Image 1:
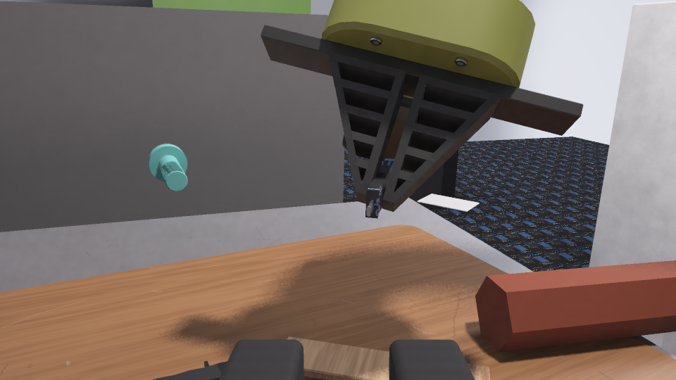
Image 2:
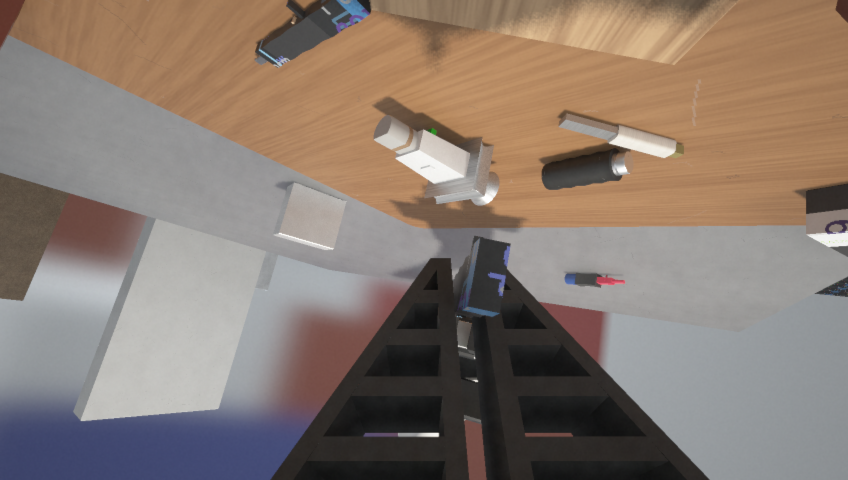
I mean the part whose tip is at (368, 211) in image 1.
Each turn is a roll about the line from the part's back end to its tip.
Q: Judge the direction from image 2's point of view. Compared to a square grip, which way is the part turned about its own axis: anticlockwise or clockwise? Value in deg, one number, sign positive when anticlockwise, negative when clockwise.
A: -12
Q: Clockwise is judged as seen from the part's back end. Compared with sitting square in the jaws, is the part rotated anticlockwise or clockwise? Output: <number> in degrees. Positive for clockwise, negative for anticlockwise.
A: 12
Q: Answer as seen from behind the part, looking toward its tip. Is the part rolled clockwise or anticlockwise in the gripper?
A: Clockwise
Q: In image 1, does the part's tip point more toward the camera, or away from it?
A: Toward
